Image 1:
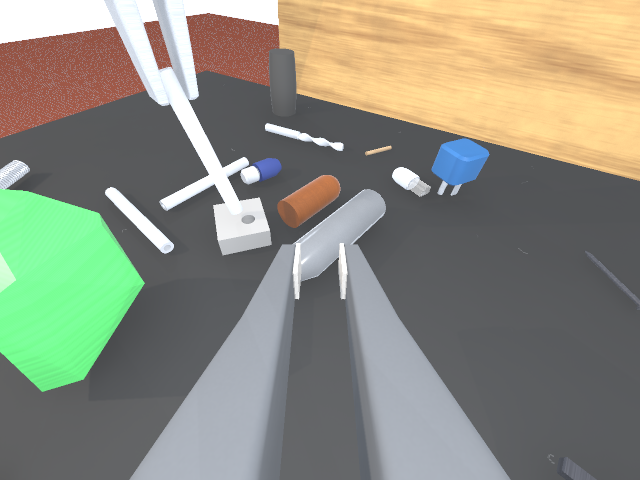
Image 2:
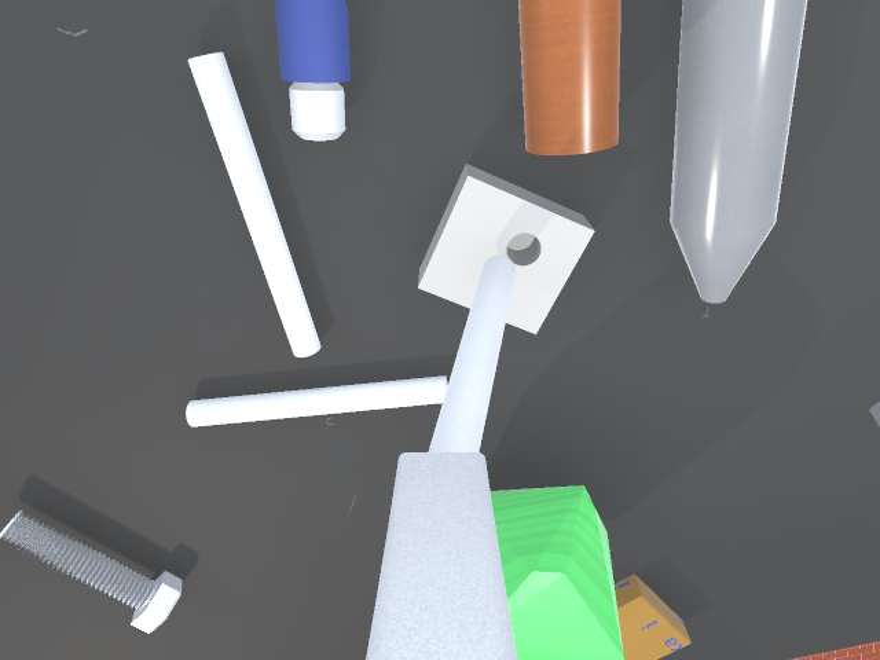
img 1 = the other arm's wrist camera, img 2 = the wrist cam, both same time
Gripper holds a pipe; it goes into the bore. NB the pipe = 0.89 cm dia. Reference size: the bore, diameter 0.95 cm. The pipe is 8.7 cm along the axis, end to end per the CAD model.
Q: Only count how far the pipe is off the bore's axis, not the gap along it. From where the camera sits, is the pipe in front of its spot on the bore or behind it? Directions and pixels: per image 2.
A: behind
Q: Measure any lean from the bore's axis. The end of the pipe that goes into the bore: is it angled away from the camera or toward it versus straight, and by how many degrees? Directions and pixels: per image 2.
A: Toward the camera, 5°
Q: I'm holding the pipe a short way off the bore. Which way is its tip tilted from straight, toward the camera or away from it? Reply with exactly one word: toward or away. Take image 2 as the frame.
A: toward
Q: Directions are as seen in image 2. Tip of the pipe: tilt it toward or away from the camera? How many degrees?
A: Away, 5°
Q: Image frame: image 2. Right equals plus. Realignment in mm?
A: 7.9 mm
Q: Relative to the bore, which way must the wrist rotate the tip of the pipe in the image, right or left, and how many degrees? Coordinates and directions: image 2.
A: Left, 14 degrees
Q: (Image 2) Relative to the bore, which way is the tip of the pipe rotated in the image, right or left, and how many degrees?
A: Right, 14 degrees
